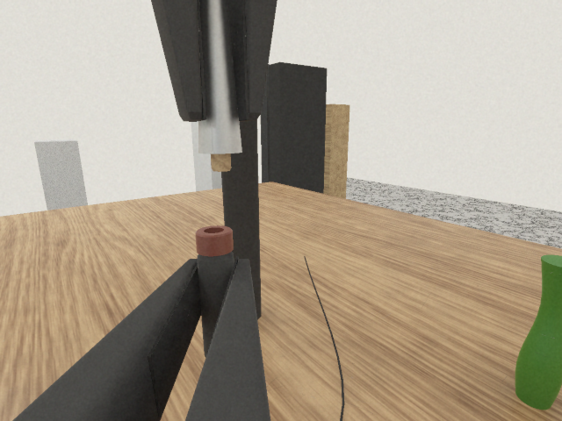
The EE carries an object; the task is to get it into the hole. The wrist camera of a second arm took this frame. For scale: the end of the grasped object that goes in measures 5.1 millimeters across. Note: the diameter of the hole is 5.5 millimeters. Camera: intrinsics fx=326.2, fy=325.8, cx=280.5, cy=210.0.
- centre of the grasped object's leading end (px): (221, 170)
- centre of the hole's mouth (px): (213, 230)
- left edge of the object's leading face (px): (212, 171)
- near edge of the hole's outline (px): (213, 233)
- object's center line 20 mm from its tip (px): (217, 90)
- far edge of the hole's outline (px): (213, 227)
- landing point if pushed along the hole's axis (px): (224, 231)
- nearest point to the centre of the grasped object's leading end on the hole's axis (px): (210, 170)
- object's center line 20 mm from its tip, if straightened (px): (217, 90)
